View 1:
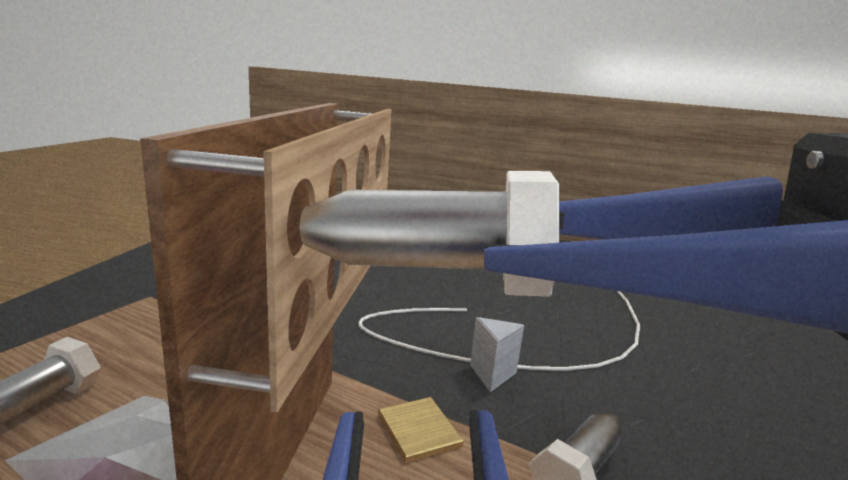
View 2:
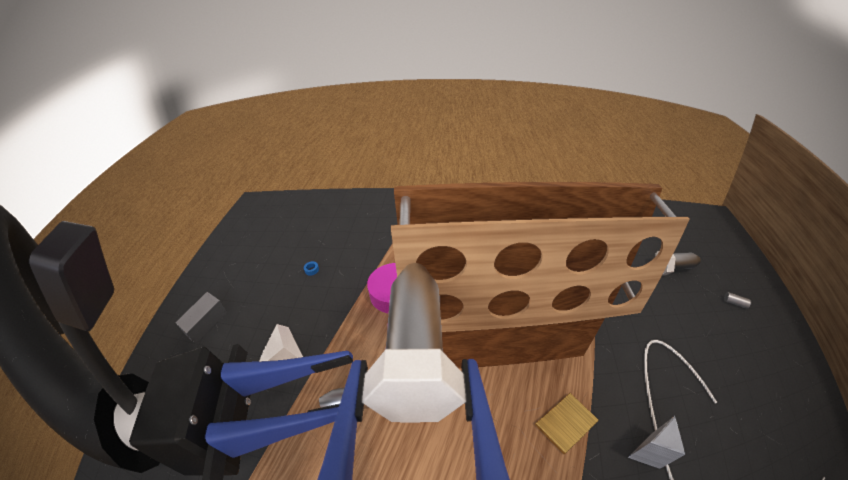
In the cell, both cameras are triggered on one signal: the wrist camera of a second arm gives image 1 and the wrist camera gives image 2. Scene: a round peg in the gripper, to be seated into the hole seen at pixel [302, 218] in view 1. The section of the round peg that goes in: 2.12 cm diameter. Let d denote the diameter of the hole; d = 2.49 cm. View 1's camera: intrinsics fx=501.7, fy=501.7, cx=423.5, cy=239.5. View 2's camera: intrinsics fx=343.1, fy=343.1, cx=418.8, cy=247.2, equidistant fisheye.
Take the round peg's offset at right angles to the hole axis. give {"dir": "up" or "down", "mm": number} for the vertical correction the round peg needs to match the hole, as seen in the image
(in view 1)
{"dir": "up", "mm": 2.2}
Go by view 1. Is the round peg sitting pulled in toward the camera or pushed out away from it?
Pulled in toward the camera, 12.5 mm.
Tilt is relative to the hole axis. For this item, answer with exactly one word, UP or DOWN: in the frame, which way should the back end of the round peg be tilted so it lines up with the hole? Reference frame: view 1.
DOWN
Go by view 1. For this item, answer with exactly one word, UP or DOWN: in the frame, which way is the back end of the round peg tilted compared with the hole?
UP
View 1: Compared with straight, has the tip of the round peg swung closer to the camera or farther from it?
farther
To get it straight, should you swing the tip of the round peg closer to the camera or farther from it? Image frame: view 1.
closer
